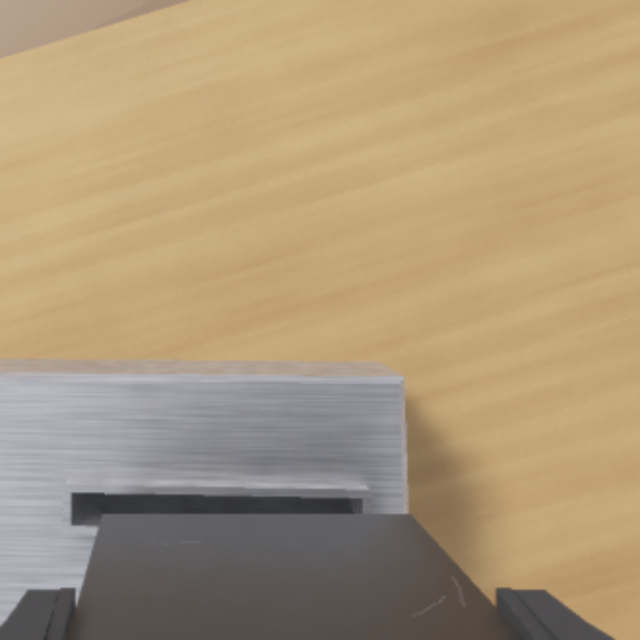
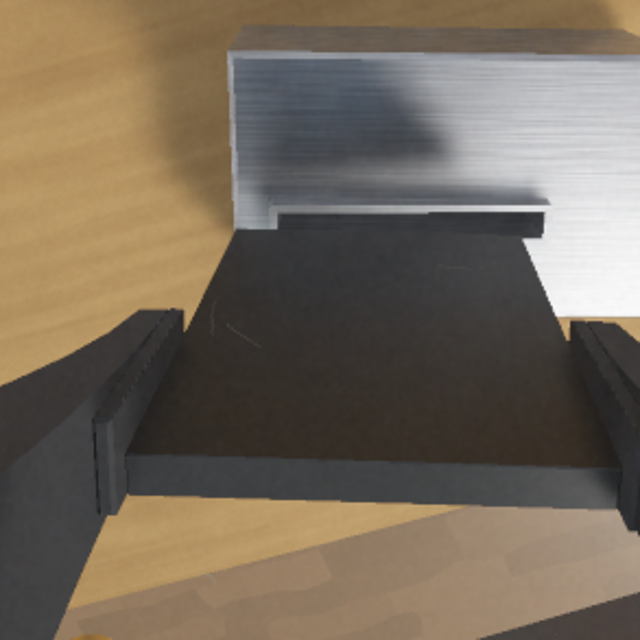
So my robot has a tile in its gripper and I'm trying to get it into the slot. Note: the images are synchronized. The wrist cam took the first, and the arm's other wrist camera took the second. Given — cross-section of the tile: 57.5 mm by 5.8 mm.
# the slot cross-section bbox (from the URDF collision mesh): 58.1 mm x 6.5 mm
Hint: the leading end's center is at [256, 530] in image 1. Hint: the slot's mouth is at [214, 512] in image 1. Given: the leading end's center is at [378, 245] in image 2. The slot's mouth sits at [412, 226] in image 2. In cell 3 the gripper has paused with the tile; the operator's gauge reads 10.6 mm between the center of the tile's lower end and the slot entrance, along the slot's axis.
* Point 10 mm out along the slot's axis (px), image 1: [213, 525]
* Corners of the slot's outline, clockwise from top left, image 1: [70, 492], [362, 498], [363, 532], [70, 525]
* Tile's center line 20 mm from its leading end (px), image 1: [267, 568]
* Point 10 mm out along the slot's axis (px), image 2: [417, 245]
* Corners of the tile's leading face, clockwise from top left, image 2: [236, 228], [521, 235], [519, 262], [237, 254]
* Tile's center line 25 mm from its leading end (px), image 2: [376, 301]
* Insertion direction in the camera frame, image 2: [-0.06, -0.33, 0.94]
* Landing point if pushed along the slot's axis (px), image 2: [374, 224]
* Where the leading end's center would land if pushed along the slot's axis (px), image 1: [255, 515]

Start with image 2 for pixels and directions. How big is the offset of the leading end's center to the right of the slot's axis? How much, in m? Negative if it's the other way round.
-0.0078

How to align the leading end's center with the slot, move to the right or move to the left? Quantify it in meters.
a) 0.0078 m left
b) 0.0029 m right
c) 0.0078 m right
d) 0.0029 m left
c

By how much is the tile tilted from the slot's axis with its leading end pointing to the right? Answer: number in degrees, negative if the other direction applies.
4

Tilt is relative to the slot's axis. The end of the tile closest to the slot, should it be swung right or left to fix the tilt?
It should be swung left.

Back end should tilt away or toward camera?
away

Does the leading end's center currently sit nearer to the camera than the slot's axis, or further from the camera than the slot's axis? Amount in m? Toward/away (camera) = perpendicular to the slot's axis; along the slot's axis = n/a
0.0022 m nearer

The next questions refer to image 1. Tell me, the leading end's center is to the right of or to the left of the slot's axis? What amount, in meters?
0.0081 m right
